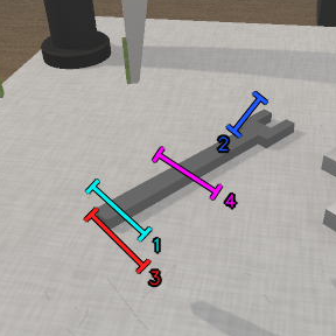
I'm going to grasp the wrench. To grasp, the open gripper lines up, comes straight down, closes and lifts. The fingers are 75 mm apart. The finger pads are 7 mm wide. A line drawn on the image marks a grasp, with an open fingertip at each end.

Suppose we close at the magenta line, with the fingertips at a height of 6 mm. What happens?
It's held firmly, and lifts cleanly.
